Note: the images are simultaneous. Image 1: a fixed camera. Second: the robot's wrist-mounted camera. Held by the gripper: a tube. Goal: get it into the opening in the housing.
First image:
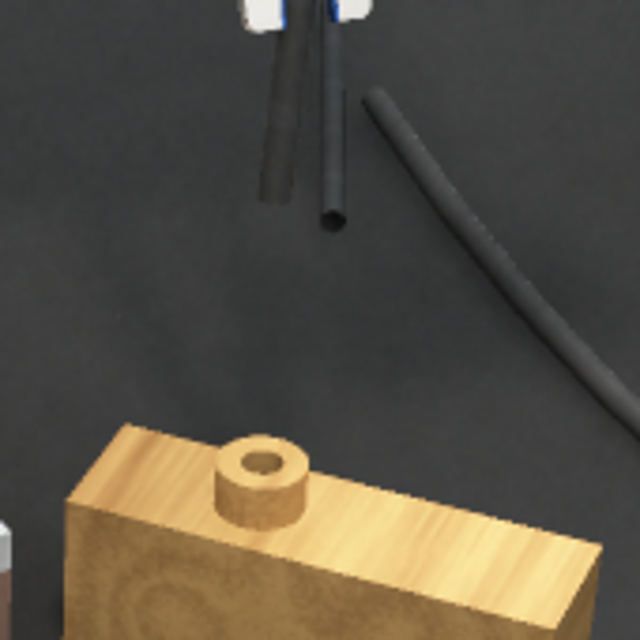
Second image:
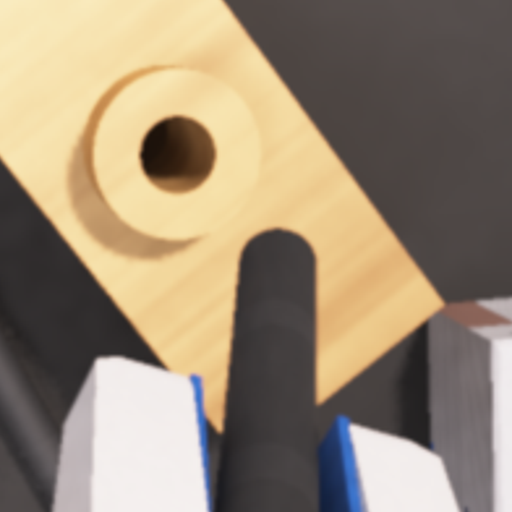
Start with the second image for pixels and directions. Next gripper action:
Tilt the tube's back end 13° right and 14° up in the image, pivoting on its tip. Shift the tube 1 mm right and 3 mm up in the image. Then slide it straight in.
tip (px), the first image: (274, 201)
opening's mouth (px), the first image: (262, 462)
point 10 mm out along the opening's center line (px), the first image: (265, 414)
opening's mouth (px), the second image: (177, 154)
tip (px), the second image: (277, 265)
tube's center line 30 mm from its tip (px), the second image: (268, 466)
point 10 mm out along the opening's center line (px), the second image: (196, 164)
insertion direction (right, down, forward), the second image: [-0.16, -0.22, 0.96]
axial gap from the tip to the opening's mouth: 50 mm
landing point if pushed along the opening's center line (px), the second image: (165, 192)
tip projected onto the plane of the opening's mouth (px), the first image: (257, 450)
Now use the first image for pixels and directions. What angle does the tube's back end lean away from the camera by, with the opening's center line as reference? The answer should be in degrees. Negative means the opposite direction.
19
